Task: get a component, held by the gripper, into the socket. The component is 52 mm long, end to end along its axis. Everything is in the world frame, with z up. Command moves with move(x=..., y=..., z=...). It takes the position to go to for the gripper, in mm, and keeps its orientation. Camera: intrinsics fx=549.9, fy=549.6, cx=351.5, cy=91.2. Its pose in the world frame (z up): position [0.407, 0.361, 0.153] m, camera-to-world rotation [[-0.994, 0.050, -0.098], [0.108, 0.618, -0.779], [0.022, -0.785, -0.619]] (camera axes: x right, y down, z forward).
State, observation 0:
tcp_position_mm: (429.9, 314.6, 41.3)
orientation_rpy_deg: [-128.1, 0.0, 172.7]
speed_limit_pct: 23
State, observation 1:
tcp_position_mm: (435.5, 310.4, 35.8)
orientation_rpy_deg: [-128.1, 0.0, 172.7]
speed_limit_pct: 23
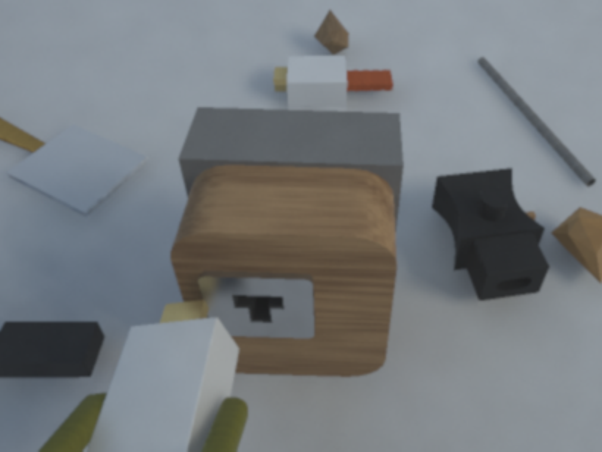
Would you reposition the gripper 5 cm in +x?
move(x=485.5, y=310.4, z=35.8)

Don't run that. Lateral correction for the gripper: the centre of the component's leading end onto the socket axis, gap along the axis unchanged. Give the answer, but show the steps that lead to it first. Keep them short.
Now at (435.5, 310.4, 35.8)
Move by (-14.6, 1.9, -0.1)
x: 435.5 - 14.6 = 420.9
y: 310.4 + 1.9 = 312.3
z: 35.8 - 0.1 = 35.7
=> move(x=420.9, y=312.3, z=35.7)
